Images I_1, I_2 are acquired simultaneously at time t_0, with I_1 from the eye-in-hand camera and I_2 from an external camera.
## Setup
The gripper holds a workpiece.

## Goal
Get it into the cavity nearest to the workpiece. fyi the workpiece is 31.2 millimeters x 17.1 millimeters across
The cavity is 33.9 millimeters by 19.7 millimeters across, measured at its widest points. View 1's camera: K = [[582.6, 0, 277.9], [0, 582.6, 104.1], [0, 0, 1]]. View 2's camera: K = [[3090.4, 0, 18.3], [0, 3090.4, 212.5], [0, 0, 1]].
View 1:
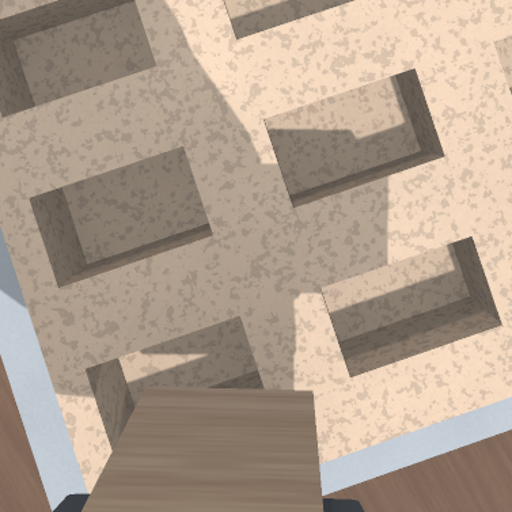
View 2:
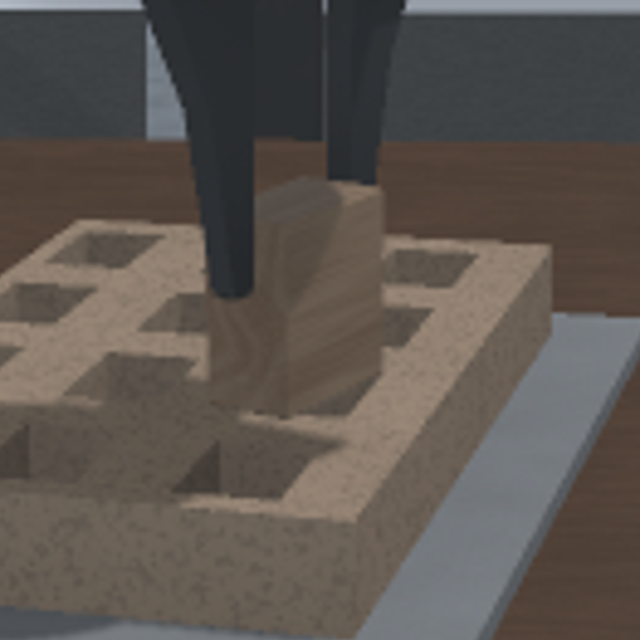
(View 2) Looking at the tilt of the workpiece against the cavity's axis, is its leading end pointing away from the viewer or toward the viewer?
Away
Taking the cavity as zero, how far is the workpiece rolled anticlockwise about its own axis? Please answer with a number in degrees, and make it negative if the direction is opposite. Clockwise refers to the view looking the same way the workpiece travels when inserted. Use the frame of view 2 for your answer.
-19.4
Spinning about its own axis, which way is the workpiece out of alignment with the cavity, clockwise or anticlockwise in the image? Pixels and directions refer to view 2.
It's out clockwise.
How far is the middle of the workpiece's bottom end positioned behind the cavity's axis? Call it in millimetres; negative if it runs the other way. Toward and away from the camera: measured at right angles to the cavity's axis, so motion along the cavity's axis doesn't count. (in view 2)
+8.0
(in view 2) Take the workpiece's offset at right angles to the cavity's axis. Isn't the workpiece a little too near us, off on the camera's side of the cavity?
No
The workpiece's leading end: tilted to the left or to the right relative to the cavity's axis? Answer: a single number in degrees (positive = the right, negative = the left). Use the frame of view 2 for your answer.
+0.6
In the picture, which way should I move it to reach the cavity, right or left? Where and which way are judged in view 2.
left
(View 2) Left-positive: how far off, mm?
-8.6 mm
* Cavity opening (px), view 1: [177, 387]
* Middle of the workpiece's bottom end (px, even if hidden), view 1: [228, 432]
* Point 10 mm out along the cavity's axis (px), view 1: [169, 411]
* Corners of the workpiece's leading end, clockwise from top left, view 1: [149, 388], [309, 392], [308, 477], [148, 473]
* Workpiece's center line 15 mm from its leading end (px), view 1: [219, 484]
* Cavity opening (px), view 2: [248, 468]
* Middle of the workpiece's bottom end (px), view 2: [296, 390]
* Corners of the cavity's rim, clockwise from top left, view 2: [219, 437], [324, 445], [279, 501], [169, 492]
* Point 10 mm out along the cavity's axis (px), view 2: [248, 414]
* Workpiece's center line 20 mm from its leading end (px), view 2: [295, 283]
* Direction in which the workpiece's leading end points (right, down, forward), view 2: [0.03, 0.97, 0.25]
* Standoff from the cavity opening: 12.1 mm
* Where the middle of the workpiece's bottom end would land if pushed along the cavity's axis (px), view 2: [296, 455]
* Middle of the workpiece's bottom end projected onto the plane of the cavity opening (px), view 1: [232, 401]
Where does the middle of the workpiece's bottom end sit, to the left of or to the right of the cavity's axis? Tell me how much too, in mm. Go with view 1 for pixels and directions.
Right, 11.8 mm
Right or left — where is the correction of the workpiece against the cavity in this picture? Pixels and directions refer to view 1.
Left
